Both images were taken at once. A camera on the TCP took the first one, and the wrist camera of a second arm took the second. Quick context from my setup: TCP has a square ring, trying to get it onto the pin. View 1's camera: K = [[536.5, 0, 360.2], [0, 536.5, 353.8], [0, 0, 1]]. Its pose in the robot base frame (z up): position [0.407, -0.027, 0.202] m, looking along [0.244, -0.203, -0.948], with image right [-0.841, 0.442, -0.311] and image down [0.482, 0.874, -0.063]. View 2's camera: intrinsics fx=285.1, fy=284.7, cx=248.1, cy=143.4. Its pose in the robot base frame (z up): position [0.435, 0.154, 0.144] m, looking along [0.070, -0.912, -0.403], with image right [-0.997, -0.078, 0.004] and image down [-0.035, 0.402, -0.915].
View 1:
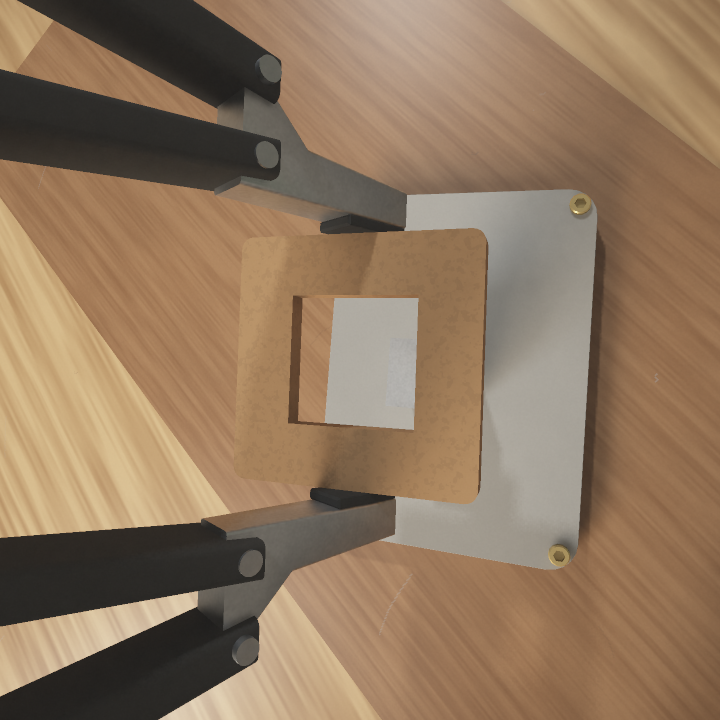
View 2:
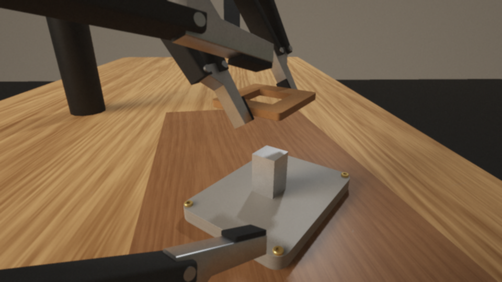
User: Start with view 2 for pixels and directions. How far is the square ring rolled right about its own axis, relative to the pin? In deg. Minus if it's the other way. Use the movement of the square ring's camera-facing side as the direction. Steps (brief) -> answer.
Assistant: Across its leading end, its midline runs from (235, 97) to (300, 109)
Matched to the pin, that would run from (236, 97) to (299, 109)
So it's rolled about 2° right
=> 2
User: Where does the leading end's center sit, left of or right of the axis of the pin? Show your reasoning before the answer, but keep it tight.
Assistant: Leading end at (265, 102), pin at (270, 152)
Gap along the axis ≈ 38.1 mm
Pushed straight on, it lands at (264, 150)
Its miss has a component of 6.3 px left
Scale that way ≈ 1.29 px/mm
Offset = 6.3 / 1.29 = 4.9 mm
=> left
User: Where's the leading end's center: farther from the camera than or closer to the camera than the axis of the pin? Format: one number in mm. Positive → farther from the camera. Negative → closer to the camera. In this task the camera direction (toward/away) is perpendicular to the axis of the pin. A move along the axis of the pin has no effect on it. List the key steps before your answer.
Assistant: Leading end at (265, 102), pin at (270, 152)
Gap along the axis ≈ 38.1 mm
Pushed straight on, it lands at (264, 150)
Its miss has a component of 2.5 px farther from the camera
Scale that way ≈ 0.55 px/mm
Offset = 2.5 / 0.55 = 4.5 mm
=> 4.5
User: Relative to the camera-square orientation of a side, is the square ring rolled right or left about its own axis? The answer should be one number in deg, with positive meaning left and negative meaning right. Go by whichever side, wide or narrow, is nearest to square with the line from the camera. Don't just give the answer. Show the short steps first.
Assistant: Across its leading end, its midline runs from (235, 97) to (300, 109)
Square to the camera, that would run from (227, 102) to (303, 102)
So it's rolled about 32° left
=> 32
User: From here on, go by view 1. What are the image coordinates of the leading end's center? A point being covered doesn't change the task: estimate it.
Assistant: (358, 361)
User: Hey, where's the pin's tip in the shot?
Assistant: (421, 374)
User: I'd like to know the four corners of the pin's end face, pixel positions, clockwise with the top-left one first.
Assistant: (390, 337), (458, 341), (453, 412), (385, 405)
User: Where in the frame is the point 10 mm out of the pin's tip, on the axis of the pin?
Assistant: (413, 373)
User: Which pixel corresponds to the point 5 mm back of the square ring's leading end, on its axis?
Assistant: (351, 361)
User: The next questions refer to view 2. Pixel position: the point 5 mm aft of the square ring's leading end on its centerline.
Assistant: (265, 96)
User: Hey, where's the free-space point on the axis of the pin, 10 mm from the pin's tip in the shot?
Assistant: (270, 140)
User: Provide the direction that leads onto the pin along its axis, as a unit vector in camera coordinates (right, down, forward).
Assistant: [0.00, 0.92, 0.40]
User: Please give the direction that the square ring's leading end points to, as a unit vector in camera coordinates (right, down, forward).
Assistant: [0.02, 0.90, 0.43]
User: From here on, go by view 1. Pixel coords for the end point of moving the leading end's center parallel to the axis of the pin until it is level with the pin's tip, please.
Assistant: (399, 368)
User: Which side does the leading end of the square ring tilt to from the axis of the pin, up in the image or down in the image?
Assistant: up
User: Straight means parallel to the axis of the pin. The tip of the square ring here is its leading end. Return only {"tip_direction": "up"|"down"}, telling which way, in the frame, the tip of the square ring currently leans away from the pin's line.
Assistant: {"tip_direction": "up"}
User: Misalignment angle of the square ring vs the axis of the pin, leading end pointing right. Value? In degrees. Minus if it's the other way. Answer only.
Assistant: 0
